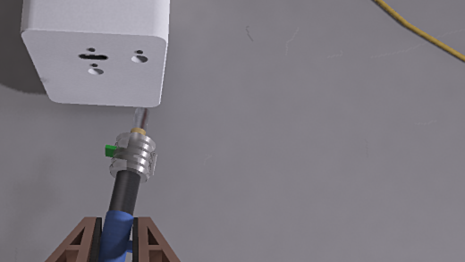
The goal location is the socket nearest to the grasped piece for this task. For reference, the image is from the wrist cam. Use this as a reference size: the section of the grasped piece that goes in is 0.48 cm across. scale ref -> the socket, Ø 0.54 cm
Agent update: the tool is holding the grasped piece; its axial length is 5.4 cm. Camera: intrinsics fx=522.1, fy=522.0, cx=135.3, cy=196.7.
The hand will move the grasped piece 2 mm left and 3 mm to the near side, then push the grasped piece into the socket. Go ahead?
No. Tilt the grasped piece's rear end 8 deg right and 12 deg to the far side, pivoting on its tip. Then make that move, and push it straight in.
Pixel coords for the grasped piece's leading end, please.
x=142, y=111
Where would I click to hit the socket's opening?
x=139, y=59
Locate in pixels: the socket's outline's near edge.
x=139, y=55
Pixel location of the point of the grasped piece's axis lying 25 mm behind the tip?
x=127, y=179
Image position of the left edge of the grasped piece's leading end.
x=135, y=109
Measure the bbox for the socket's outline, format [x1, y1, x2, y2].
[131, 55, 147, 62]
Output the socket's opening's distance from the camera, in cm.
17.5 cm
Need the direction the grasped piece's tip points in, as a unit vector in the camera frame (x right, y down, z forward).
[0.19, -0.91, 0.38]
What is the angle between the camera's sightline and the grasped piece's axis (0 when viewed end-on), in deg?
58
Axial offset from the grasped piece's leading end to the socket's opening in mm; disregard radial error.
16 mm
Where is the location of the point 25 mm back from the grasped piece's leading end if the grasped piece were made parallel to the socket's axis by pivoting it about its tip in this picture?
x=138, y=186
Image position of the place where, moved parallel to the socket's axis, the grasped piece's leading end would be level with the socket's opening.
x=145, y=63
